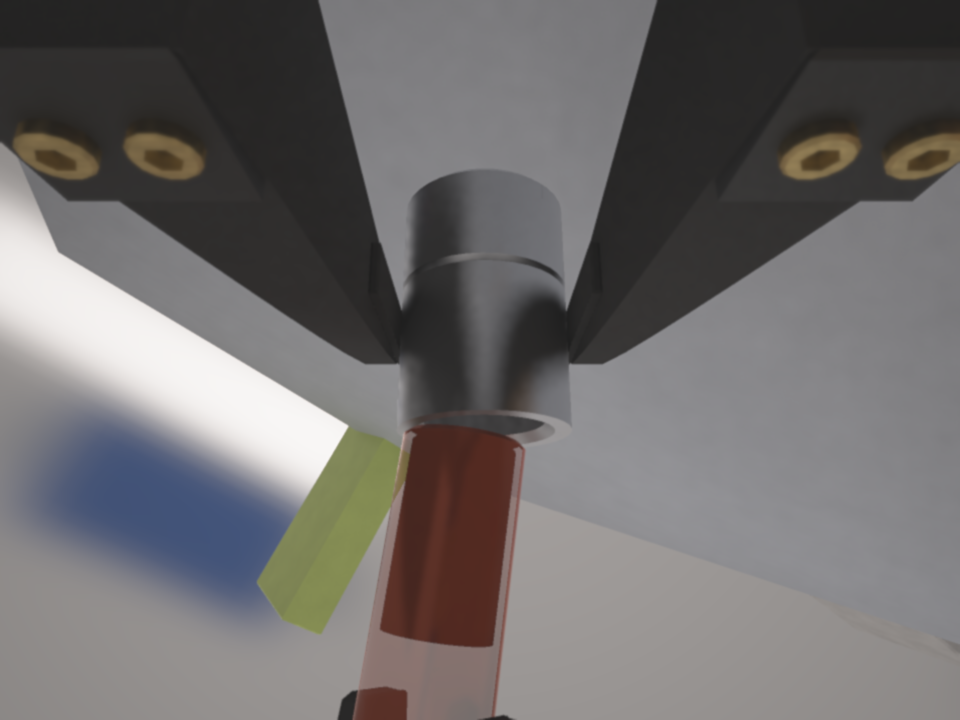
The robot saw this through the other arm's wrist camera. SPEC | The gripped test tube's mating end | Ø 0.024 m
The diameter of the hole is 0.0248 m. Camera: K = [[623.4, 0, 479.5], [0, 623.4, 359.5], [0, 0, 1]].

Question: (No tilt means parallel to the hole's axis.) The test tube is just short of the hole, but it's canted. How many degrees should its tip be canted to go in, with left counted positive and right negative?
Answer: +8°
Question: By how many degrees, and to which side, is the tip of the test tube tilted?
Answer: 8° to the right
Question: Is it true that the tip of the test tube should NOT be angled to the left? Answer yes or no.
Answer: no
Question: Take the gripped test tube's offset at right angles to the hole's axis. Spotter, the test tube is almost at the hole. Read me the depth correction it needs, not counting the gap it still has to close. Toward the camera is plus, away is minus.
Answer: -4 mm
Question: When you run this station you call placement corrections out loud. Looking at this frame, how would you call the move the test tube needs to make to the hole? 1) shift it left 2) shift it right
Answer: 2
